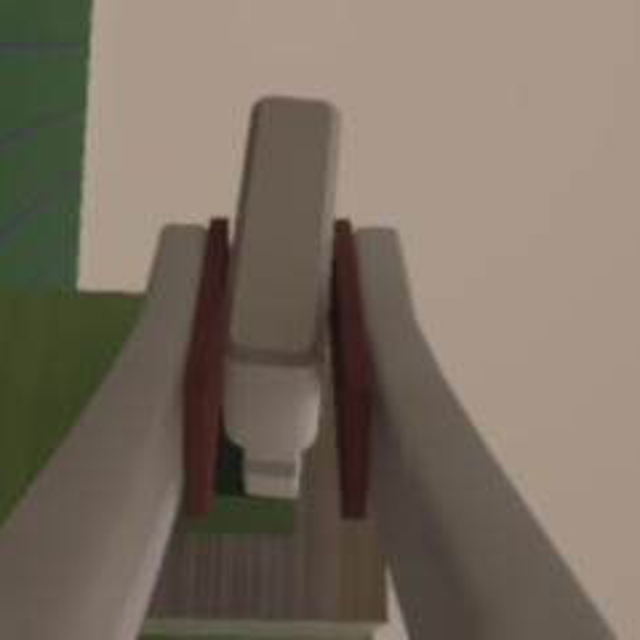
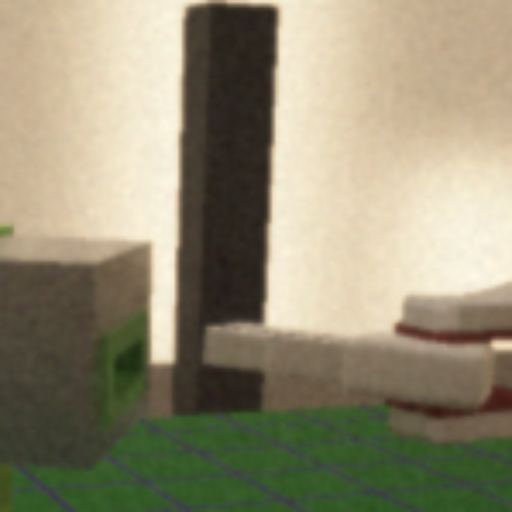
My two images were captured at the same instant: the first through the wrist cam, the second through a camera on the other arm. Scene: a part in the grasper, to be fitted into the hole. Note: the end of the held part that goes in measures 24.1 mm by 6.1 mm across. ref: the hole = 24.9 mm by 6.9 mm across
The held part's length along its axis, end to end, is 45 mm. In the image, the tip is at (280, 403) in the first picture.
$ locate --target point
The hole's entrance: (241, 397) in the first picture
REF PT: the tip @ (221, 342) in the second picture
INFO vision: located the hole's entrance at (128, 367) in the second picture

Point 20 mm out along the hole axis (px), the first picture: (246, 354)
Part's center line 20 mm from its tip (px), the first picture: (282, 331)
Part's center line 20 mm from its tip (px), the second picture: (337, 357)
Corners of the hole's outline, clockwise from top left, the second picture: (113, 358), (143, 336), (142, 374), (112, 401)
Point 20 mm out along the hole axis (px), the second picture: (246, 374)
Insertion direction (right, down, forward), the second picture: [-0.98, -0.06, 0.16]
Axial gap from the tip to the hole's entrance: 15.0 mm
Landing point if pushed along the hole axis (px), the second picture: (134, 337)
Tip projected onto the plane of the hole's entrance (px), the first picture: (273, 431)

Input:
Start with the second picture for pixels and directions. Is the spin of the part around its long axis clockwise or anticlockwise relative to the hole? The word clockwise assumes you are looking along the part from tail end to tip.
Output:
Clockwise

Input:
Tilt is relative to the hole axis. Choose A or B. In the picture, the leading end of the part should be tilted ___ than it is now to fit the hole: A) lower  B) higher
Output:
A

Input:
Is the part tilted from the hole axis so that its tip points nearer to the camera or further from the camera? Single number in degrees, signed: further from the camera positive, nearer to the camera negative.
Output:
7

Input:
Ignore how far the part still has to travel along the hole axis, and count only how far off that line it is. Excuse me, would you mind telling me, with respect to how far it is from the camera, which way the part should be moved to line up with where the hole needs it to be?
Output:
Nearer the camera

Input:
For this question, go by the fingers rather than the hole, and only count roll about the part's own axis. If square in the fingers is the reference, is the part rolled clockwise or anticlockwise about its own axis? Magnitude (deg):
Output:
Clockwise, 5°

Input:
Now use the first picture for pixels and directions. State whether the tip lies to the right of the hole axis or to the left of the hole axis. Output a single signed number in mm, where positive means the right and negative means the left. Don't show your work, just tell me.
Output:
4.5

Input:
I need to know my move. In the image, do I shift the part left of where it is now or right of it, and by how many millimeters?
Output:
Left of it, 4.5 mm

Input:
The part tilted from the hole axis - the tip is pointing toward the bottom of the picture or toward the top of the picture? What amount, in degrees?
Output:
Down, 8°
